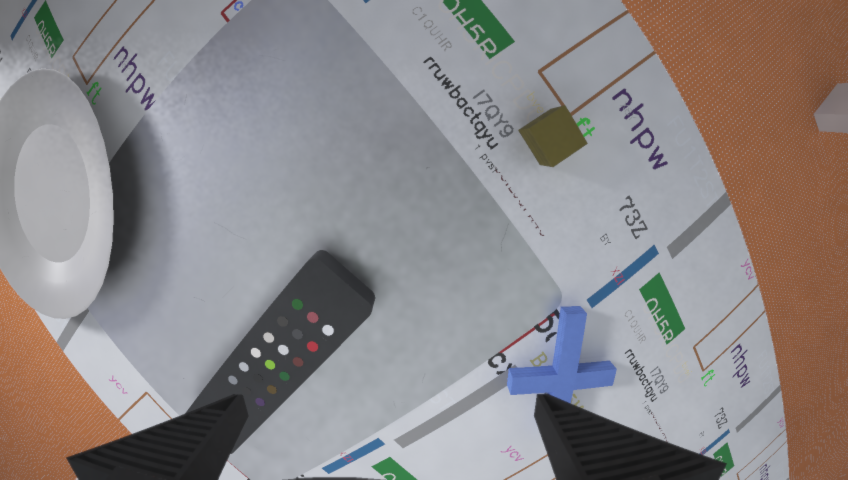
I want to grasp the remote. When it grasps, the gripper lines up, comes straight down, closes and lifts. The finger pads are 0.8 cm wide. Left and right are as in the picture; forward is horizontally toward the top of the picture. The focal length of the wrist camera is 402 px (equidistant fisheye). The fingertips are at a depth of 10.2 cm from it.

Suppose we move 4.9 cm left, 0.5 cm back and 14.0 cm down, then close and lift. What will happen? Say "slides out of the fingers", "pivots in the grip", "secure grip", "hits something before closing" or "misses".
slides out of the fingers

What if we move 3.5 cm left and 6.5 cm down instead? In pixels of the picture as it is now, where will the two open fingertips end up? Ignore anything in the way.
(228, 313) and (410, 315)

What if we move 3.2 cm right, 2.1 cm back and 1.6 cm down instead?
(365, 434) and (601, 417)

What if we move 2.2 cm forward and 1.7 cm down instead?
(254, 314) and (528, 311)

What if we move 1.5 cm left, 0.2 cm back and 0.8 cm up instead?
(193, 420) and (486, 432)

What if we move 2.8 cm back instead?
(265, 473) and (522, 474)

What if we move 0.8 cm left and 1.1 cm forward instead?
(214, 371) and (512, 374)
